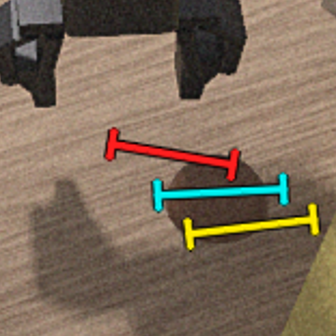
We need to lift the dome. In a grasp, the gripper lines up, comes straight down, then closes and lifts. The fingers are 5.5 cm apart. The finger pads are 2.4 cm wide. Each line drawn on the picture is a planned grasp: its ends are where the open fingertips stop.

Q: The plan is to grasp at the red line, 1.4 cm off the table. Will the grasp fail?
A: Yes.
